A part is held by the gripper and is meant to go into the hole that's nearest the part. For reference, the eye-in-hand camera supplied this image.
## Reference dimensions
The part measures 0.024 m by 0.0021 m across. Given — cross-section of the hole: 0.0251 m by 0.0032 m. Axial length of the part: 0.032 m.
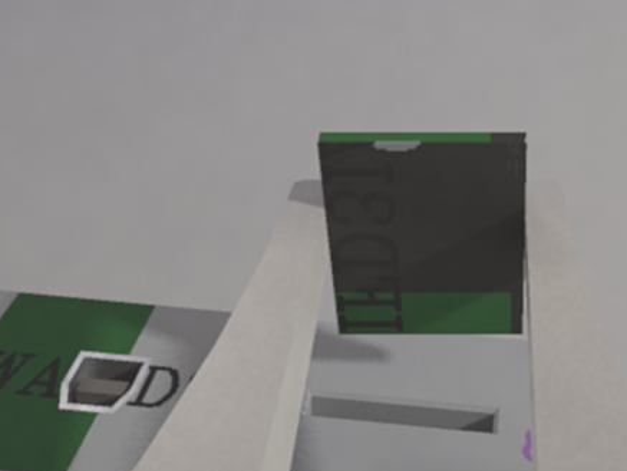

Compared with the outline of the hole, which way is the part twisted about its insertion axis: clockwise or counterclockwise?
It's twisted counterclockwise.

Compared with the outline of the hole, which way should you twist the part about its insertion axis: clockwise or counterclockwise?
Twist it clockwise.

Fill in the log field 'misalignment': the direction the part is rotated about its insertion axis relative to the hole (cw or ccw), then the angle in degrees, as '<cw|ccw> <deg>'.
ccw 3

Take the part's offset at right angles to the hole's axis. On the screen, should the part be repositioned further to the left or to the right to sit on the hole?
It should be repositioned further to the left.

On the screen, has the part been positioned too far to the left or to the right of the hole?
It has been positioned too far to the right.

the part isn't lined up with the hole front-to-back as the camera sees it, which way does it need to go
forward, toward the camera

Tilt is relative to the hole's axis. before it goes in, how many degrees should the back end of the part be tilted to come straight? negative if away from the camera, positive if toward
-6°

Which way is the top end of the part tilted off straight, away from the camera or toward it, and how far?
Toward the camera, 6 degrees

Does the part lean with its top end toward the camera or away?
toward

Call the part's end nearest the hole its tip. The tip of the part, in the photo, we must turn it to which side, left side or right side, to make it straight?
left

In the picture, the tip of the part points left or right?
right

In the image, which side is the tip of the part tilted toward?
Right
